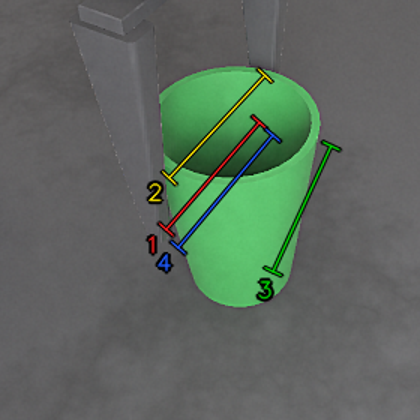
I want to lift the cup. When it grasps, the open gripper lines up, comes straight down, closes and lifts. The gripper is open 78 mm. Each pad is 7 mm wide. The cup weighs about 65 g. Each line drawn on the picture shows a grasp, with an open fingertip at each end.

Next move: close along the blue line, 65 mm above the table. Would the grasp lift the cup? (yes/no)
no
